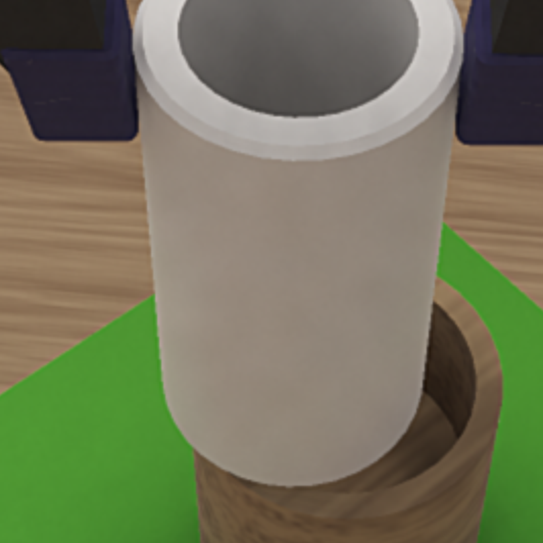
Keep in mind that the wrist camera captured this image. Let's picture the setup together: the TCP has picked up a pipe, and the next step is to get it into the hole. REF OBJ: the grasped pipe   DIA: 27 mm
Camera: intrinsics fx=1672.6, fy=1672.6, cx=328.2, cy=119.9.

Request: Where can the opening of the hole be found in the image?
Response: x=345, y=376
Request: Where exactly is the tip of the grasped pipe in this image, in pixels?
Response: x=293, y=370
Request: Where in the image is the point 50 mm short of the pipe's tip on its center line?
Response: x=298, y=32
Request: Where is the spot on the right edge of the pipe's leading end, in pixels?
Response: x=422, y=374
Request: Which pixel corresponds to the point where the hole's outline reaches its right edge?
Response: x=476, y=379
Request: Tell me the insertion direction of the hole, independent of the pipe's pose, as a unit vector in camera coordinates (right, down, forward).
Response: [-0.02, 0.66, 0.75]
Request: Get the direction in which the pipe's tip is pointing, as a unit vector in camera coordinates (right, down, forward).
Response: [-0.03, 0.66, 0.75]
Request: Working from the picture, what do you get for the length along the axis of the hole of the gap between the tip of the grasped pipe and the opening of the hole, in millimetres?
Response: 1.1 mm
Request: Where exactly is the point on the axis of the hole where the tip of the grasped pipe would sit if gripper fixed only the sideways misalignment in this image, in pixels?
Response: x=345, y=370
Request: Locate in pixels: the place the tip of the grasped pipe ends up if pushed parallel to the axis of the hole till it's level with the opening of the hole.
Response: x=293, y=376
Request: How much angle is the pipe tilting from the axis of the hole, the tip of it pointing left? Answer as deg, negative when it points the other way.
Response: 0.3
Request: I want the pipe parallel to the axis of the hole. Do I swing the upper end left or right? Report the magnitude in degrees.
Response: Left, 0.3°
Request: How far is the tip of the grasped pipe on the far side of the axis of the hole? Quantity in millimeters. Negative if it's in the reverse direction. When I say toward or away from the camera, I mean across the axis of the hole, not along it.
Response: -0.2
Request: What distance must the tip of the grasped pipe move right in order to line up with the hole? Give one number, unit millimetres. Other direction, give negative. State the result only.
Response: 5.5
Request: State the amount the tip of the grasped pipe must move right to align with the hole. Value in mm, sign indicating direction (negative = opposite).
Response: 5.5
